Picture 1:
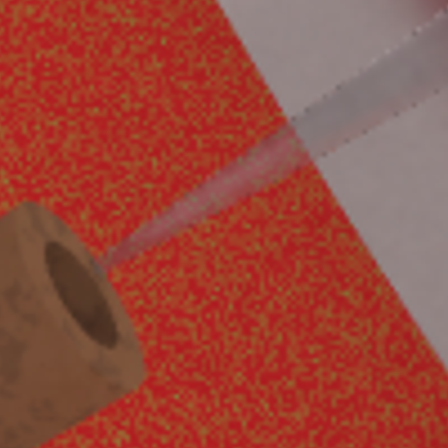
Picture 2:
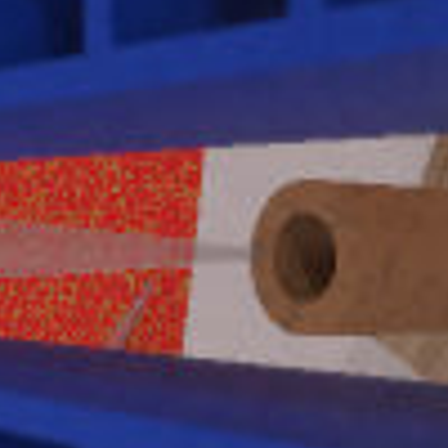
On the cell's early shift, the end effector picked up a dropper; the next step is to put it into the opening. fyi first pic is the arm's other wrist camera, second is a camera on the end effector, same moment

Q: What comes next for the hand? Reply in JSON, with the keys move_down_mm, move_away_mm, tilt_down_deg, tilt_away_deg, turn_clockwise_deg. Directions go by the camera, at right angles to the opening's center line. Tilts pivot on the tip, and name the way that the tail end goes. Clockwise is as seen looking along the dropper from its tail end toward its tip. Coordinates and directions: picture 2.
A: {"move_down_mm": 0.3, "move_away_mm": -8.0, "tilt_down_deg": 0, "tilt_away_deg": 0, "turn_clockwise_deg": 0}
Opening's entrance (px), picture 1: (81, 294)
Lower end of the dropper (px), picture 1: (96, 268)
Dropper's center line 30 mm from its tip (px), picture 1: (353, 108)
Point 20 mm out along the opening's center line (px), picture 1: (259, 184)
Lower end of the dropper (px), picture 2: (258, 254)
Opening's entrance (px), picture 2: (303, 257)
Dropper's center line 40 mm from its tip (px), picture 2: (19, 249)
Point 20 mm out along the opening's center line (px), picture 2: (193, 255)
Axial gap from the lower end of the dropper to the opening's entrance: 0 mm
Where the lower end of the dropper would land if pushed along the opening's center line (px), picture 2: (259, 254)
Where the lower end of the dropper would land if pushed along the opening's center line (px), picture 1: (95, 268)
